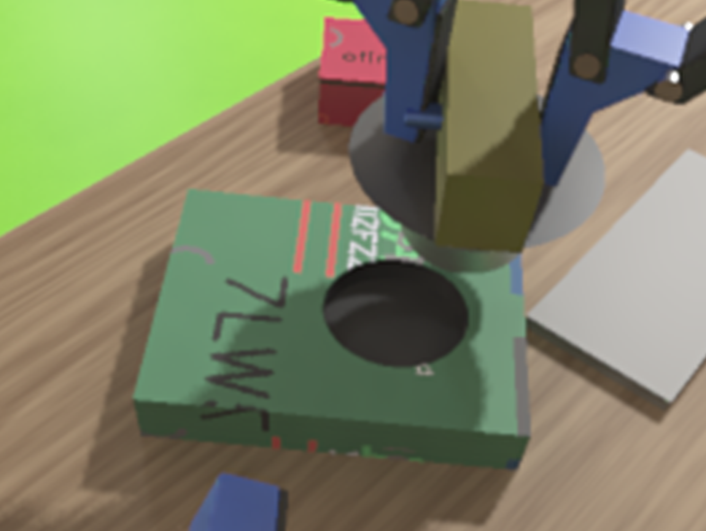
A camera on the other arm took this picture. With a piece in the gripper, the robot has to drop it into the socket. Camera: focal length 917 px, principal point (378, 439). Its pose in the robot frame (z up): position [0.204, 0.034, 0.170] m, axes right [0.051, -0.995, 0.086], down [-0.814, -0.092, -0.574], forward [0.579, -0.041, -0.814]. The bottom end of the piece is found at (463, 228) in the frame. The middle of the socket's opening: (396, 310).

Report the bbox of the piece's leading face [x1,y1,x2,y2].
[402, 186, 523, 274]
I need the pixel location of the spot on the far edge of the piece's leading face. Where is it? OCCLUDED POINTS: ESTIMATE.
(469, 187)
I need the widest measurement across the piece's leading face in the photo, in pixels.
123
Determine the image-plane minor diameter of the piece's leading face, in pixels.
86
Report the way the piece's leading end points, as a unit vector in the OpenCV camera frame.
[-0.07, 0.55, 0.83]
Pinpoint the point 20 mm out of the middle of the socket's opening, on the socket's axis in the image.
(405, 246)
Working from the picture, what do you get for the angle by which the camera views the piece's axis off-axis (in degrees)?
47.1
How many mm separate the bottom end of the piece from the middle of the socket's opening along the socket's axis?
12.5 mm
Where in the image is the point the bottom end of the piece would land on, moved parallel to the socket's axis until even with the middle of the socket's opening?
(455, 267)
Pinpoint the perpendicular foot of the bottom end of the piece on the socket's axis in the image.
(401, 272)
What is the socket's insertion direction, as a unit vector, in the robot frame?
[0.00, 0.00, -1.00]
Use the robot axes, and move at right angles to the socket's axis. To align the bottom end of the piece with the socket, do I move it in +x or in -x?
-x
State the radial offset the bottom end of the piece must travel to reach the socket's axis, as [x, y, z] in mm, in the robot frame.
[-16.2, 13.8, 0.0]
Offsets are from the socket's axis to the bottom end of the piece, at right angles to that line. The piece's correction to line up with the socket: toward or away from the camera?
Toward
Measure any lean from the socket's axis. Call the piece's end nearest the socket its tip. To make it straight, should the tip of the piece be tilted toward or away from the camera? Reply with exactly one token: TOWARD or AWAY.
TOWARD
